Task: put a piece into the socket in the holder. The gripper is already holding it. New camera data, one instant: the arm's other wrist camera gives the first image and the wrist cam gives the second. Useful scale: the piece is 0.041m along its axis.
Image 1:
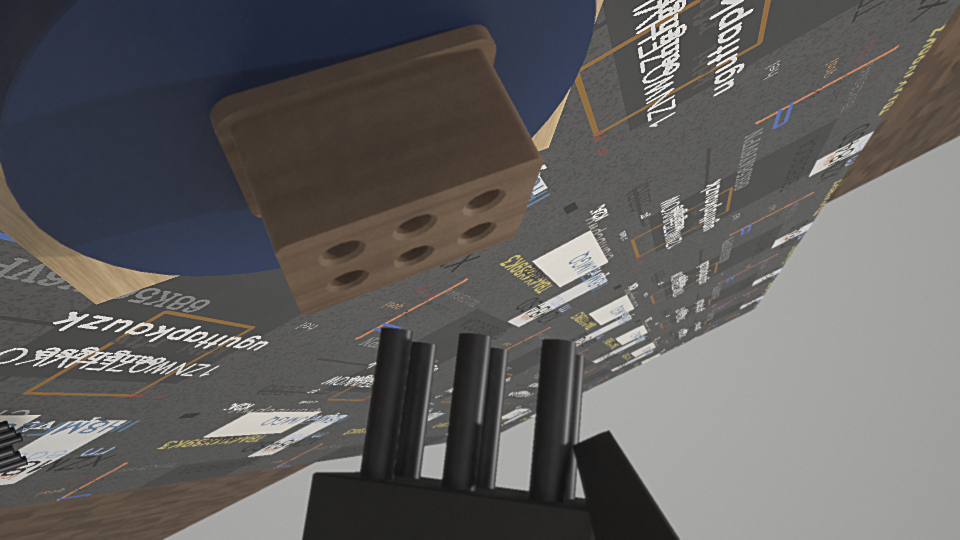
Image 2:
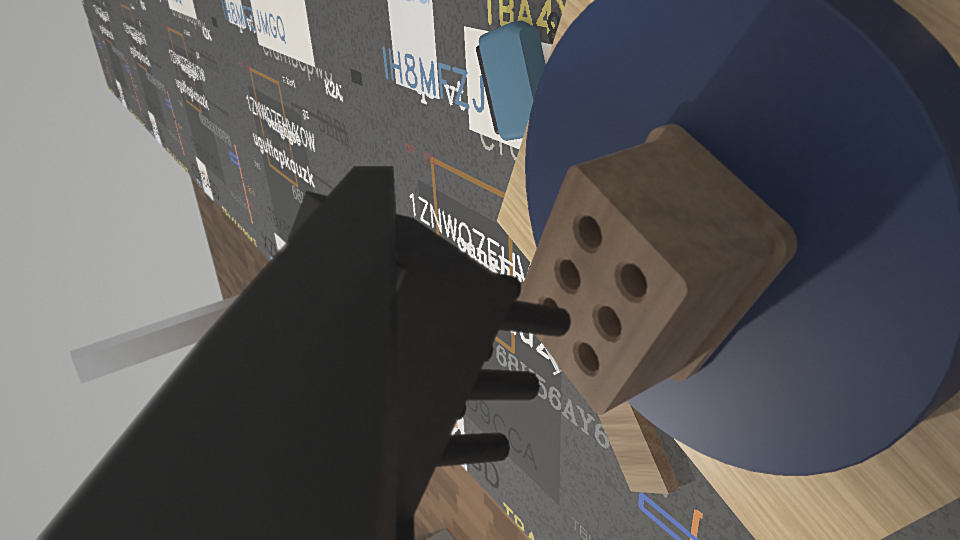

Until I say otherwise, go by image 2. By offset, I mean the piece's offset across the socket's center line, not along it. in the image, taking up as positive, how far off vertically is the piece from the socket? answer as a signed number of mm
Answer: -5 mm
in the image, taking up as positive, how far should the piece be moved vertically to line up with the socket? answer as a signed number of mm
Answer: +5 mm
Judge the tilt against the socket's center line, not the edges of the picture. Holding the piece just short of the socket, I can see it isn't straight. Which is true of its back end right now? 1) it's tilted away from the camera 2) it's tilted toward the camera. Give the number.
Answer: 2
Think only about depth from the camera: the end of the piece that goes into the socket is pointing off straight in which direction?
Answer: Away from the camera
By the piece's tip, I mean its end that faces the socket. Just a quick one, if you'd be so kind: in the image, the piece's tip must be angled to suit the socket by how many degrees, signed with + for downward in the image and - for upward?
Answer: -18°
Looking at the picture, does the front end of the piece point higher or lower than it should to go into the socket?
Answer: lower
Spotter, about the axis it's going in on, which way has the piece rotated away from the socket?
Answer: Counterclockwise
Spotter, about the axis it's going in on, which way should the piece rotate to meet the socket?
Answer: Clockwise
